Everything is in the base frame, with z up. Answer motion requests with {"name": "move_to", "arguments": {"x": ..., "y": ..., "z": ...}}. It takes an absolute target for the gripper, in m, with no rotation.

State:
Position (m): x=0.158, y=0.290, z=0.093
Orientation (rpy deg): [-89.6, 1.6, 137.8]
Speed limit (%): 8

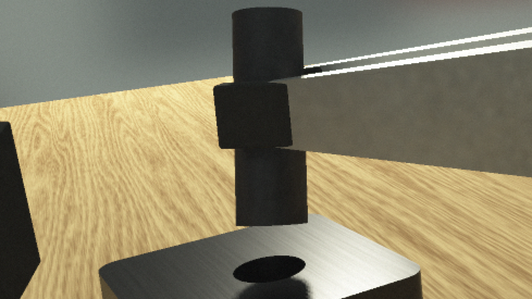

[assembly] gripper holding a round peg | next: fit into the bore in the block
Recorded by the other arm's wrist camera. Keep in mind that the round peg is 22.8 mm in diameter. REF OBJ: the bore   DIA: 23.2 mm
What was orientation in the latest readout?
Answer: [-89.6, 1.6, 137.8]
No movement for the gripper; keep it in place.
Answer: {"name": "move_to", "arguments": {"x": 0.158, "y": 0.290, "z": 0.093}}
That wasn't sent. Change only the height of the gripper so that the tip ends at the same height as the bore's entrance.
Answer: {"name": "move_to", "arguments": {"x": 0.158, "y": 0.290, "z": 0.078}}
